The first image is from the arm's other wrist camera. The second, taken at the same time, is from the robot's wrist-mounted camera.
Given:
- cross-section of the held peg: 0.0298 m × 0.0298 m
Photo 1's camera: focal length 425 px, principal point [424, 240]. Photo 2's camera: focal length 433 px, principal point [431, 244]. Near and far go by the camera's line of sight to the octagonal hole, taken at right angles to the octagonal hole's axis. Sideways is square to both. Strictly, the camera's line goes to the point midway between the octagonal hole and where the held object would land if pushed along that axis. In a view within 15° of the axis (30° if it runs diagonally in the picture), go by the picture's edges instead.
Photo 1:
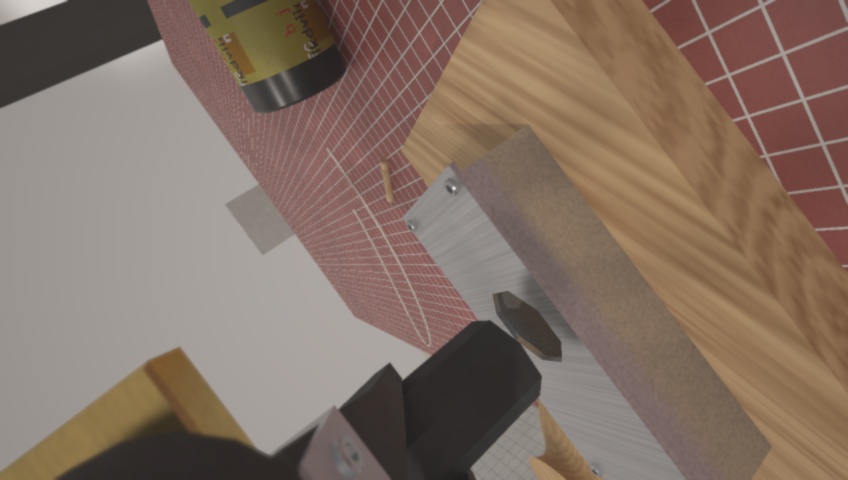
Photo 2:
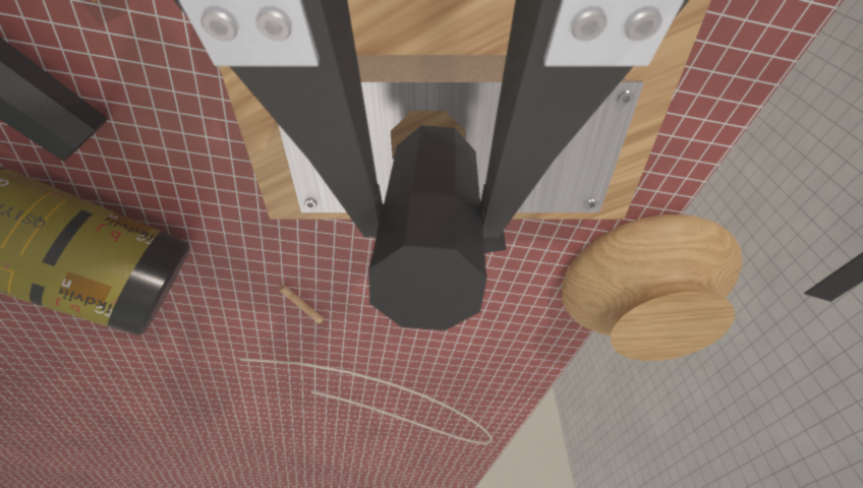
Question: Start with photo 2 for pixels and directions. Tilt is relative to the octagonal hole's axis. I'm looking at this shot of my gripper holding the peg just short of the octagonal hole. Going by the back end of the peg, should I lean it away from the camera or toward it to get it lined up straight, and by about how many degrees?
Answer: Away from the camera, 4°
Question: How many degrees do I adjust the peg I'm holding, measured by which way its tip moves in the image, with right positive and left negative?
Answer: -2°
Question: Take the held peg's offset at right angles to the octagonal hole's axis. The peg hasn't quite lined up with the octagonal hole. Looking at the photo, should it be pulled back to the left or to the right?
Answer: It should be pulled back to the left.
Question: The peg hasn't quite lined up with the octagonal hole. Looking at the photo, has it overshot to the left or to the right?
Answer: It has overshot to the right.
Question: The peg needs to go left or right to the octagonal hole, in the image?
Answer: Left
